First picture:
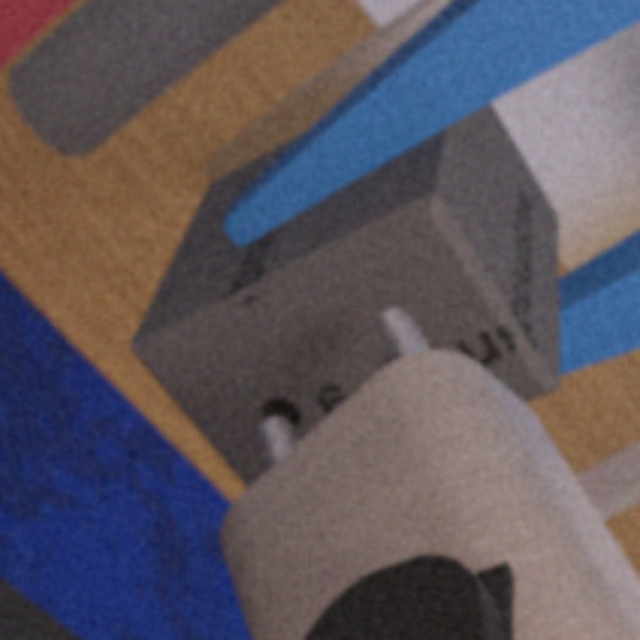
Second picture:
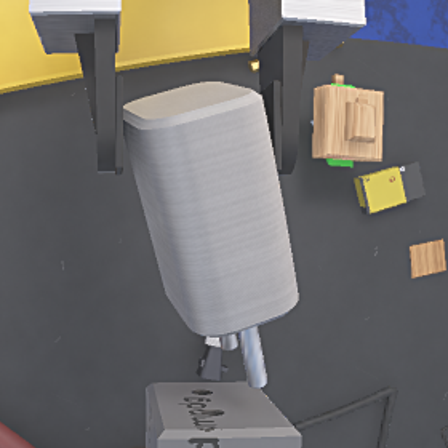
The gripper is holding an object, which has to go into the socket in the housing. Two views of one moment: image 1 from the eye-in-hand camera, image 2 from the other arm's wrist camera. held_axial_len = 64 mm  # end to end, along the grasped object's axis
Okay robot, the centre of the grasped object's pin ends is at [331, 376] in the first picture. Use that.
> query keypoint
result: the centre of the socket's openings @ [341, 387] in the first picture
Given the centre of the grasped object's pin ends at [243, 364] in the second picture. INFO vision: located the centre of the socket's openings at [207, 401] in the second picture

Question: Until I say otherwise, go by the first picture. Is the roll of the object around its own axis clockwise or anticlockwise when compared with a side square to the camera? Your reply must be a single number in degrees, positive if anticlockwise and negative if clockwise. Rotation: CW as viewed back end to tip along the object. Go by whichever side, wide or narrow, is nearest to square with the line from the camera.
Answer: 22

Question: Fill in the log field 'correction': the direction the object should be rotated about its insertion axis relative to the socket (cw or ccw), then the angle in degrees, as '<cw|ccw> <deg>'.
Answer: cw 8

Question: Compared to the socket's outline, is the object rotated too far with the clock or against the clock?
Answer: against

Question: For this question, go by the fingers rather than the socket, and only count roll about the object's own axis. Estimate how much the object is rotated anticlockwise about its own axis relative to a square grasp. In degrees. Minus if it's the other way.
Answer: 11

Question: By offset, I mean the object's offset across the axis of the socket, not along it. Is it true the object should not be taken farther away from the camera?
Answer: No

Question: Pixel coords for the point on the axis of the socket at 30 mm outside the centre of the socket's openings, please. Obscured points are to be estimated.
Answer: [305, 553]

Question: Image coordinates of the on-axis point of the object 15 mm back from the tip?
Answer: [370, 461]

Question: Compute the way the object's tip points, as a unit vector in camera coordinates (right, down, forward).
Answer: [-0.37, -0.64, 0.68]

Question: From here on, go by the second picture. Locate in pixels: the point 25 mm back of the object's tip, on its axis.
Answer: [223, 270]

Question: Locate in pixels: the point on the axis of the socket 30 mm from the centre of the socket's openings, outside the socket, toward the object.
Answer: [209, 279]

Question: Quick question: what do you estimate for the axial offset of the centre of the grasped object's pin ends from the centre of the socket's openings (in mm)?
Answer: 10

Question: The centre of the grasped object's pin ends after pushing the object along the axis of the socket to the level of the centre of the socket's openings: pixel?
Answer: [241, 406]

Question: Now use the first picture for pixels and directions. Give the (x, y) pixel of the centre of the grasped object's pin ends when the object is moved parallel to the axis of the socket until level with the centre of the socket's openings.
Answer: [343, 326]

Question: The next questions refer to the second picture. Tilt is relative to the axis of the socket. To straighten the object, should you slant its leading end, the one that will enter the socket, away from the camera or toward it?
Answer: toward
